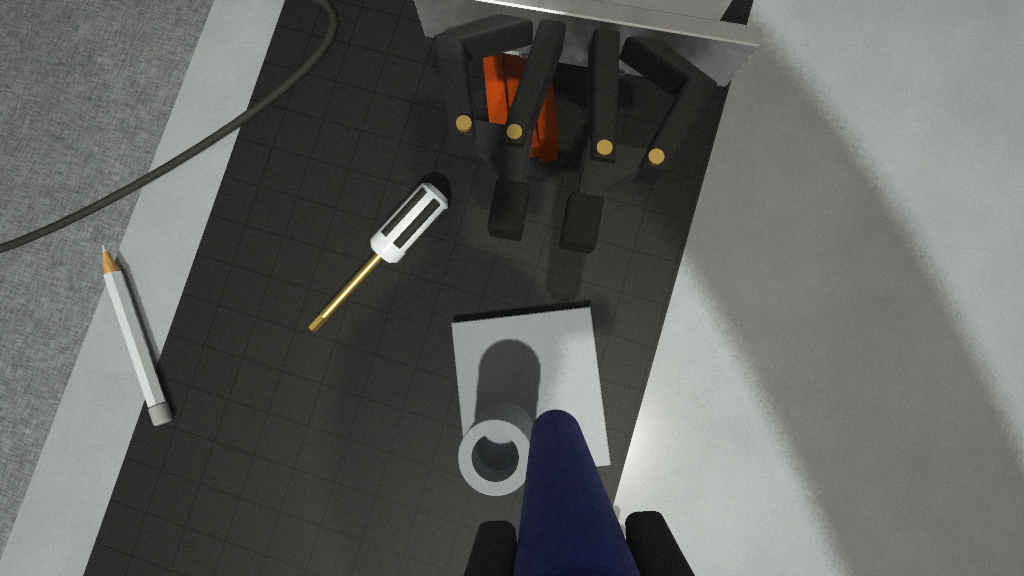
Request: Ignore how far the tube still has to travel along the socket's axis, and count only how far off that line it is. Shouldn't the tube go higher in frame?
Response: No

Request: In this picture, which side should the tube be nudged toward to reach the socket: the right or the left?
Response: It should be nudged toward the left.

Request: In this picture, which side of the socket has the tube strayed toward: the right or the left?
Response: It has strayed toward the right.
